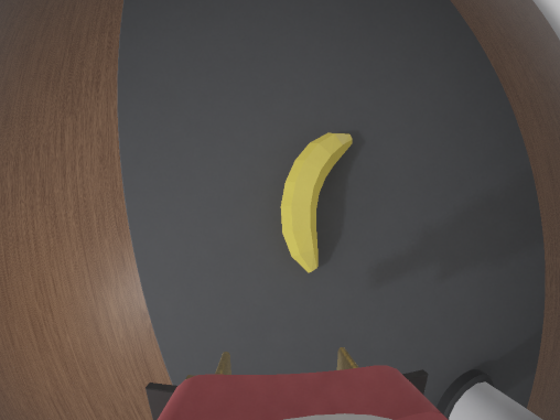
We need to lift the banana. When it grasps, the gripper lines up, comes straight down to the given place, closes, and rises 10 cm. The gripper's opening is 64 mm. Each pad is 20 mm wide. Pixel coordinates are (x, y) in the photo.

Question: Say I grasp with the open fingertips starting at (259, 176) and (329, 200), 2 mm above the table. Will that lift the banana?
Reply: Yes
